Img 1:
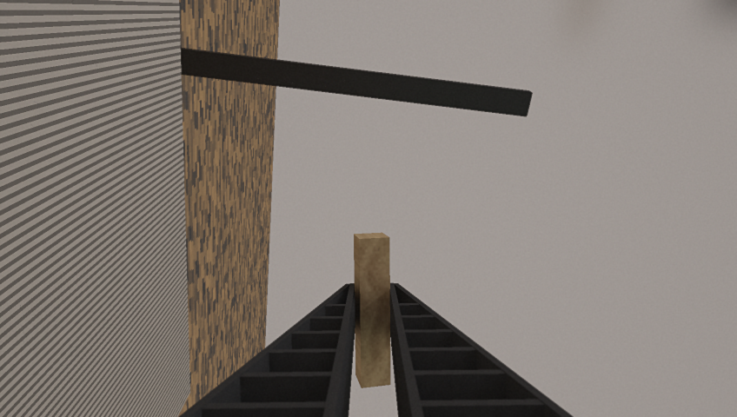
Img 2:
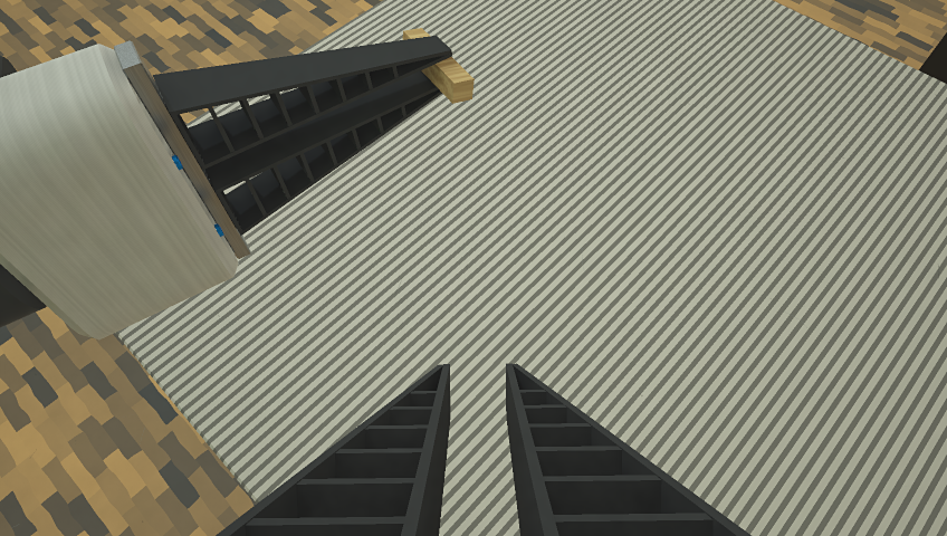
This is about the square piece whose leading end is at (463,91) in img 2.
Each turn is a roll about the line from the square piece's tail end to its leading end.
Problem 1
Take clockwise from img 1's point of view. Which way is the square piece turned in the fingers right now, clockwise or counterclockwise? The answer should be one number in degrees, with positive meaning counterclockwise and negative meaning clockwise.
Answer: +12

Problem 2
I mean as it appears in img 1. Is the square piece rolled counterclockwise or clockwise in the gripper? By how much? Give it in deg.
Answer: 12° counterclockwise

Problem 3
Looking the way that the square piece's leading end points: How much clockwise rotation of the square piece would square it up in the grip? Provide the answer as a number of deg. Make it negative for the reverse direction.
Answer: +12
